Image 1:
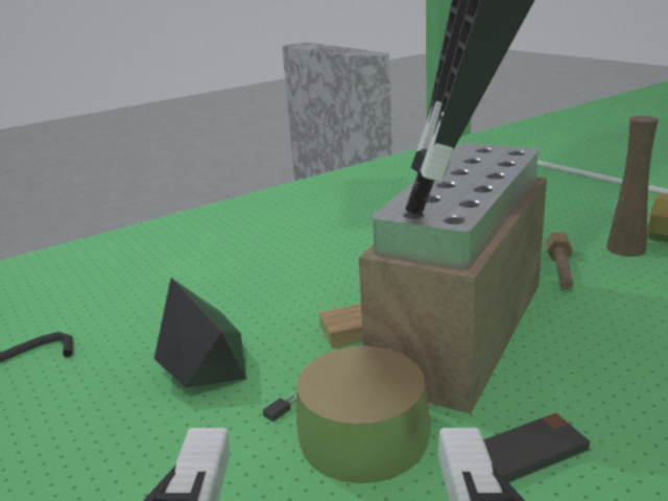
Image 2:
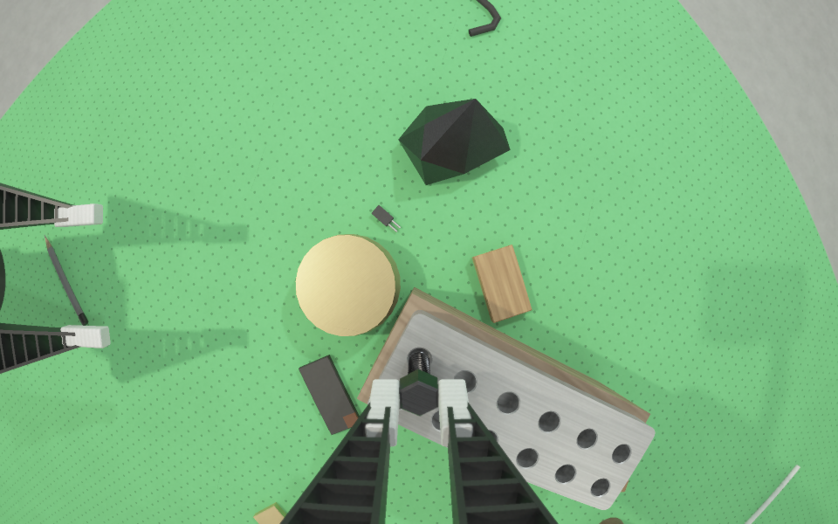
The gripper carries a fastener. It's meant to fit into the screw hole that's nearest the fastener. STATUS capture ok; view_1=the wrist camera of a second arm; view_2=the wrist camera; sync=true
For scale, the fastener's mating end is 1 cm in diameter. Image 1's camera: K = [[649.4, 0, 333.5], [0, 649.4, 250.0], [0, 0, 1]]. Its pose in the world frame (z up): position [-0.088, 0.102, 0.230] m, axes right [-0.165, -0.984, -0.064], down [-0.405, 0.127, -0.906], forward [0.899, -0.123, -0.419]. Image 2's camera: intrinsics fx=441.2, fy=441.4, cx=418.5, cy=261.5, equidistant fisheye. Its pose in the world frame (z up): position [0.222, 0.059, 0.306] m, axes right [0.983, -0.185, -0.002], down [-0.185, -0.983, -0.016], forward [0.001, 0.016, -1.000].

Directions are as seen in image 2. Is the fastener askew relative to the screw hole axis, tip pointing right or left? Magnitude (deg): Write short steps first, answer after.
Tip at [419, 360]
30 mm back along its center line: [419, 398]
If it were straight, that would be at [418, 375]
The difference has a component of 0.1 px right
At about 2.52 px/mm, that's 0.1 / 2.52 = 0.0 mm
Its tail end leans asin(0.0 / 30) = 0° that way
Answer: 0 degrees

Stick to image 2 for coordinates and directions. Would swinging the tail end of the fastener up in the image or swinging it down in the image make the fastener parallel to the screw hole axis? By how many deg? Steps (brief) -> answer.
Tip at [419, 360]
30 mm back along its center line: [419, 398]
If it were straight, that would be at [418, 375]
The difference has a component of 23.4 px down in the image
At about 2.4 px/mm, that's 23.4 / 2.4 = 9.8 mm
Its tail end leans asin(9.8 / 30) = 19° that way, so its tip points up in the image
Answer: Up, 19 degrees

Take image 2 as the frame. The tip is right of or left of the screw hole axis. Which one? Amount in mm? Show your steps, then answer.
Tip at [419, 360], screw hole at [419, 359]
Gap along the axis ≈ 1.6 mm
Pushed straight in, it lands at [419, 359]
Its miss has a component of 0.5 px left
Scale that way ≈ 2.15 px/mm
Offset = 0.5 / 2.15 = 0.2 mm
Answer: Left, 0.2 mm
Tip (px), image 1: [413, 211]
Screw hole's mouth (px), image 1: [413, 214]
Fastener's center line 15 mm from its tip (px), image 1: [423, 185]
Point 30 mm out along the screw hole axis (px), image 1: [413, 158]
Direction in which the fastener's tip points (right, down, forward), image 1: [-0.26, 0.87, 0.41]
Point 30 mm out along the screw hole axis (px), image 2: [419, 375]
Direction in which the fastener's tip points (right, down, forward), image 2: [0.00, -0.31, 0.95]
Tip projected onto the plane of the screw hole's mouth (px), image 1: [413, 214]
